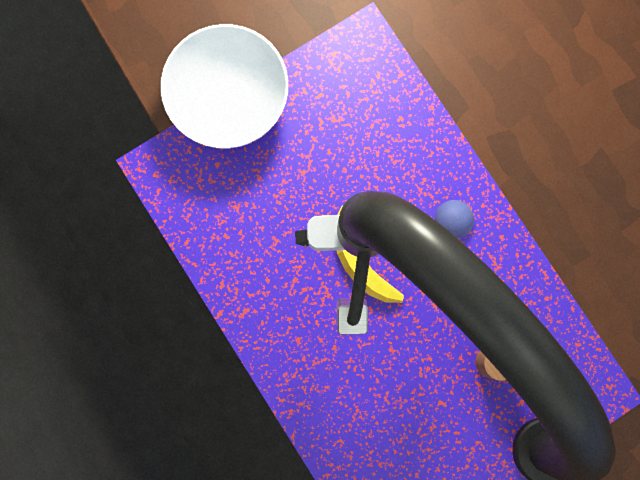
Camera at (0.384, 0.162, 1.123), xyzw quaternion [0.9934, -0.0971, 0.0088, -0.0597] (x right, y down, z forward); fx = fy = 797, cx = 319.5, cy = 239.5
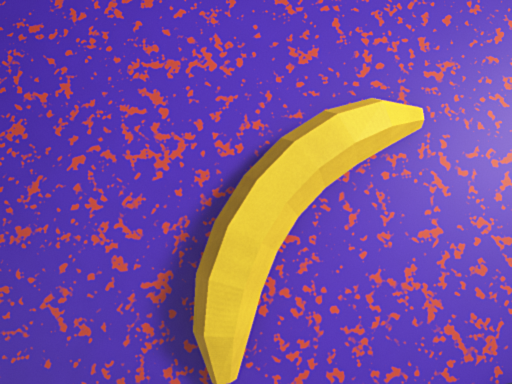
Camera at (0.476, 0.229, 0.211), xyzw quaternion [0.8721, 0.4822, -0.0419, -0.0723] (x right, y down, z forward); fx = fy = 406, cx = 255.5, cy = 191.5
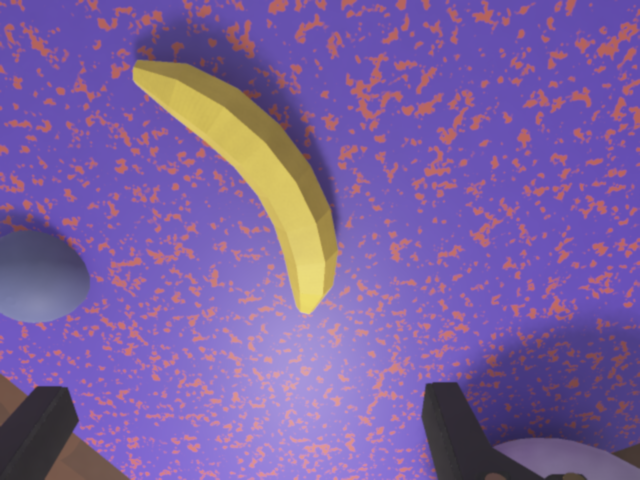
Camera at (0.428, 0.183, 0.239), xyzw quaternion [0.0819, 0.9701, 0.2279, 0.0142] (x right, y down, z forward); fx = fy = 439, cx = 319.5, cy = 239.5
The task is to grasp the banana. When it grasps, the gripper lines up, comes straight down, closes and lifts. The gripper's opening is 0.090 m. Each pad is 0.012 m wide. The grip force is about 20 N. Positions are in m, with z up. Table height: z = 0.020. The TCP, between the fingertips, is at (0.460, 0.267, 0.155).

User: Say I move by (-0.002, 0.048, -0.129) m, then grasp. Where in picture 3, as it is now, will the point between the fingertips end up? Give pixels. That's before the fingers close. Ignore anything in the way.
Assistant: (302, 286)

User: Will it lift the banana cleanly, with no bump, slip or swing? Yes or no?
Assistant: Yes
